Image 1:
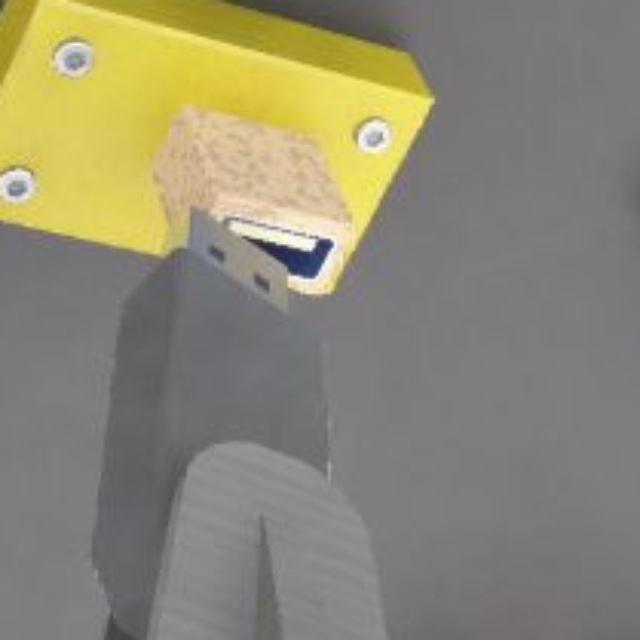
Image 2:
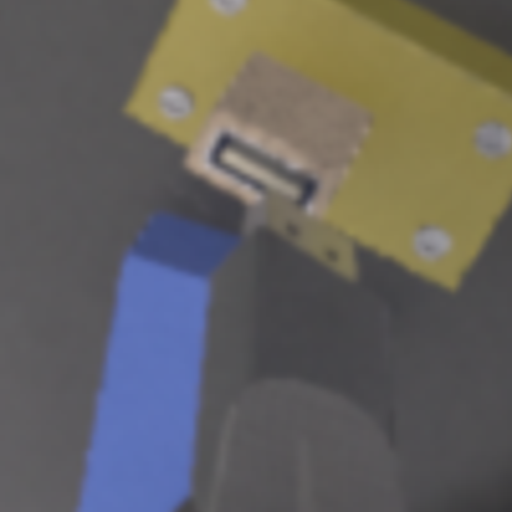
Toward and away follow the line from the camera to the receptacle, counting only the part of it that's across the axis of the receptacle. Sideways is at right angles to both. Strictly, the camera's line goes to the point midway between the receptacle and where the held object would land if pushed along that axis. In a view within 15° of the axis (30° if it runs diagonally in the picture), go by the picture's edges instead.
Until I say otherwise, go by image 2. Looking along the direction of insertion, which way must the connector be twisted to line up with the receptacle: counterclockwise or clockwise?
counterclockwise
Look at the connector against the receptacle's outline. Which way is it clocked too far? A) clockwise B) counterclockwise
A
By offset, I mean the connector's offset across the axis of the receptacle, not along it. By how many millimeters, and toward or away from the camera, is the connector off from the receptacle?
1 mm away from the camera.
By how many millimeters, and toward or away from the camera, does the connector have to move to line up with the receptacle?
1 mm toward the camera.
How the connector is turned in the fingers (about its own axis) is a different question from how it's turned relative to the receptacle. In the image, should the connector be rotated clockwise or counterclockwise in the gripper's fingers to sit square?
counterclockwise
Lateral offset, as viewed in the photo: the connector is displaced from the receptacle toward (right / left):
Right
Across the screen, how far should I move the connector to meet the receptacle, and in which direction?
7 mm to the left
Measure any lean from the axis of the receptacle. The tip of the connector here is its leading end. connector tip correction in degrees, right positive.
14.8
